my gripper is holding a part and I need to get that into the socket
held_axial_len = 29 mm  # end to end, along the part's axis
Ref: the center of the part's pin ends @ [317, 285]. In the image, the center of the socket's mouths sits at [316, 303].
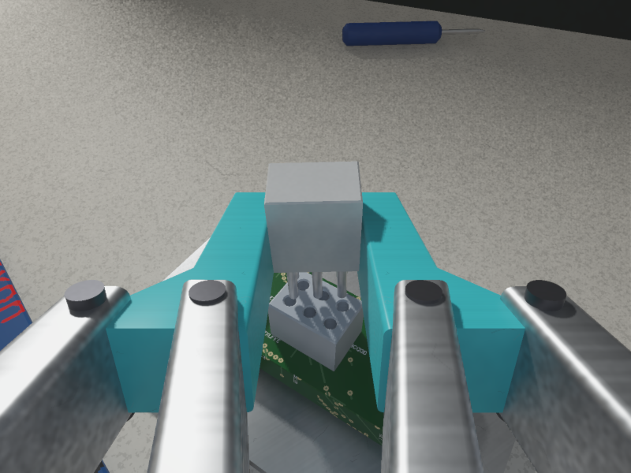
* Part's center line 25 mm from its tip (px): [314, 198]
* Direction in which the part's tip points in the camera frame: [0.03, 0.70, 0.72]
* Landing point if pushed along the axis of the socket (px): [317, 289]
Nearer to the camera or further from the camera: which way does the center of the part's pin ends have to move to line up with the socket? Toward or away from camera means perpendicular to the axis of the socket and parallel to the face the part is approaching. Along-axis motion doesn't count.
Nearer
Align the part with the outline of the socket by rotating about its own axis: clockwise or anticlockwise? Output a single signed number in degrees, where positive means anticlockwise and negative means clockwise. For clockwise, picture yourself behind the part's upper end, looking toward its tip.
-33
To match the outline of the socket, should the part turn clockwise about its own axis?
Yes
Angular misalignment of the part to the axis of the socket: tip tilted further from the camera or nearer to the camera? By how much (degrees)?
Nearer, 1 degree
